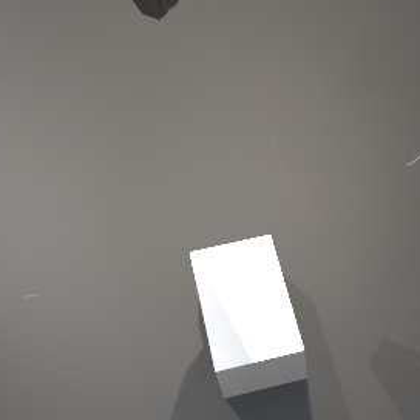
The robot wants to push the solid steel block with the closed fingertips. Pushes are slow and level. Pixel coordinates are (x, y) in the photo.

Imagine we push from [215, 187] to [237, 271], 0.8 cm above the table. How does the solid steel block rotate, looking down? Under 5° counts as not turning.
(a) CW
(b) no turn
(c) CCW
b

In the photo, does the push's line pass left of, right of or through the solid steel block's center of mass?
Through it
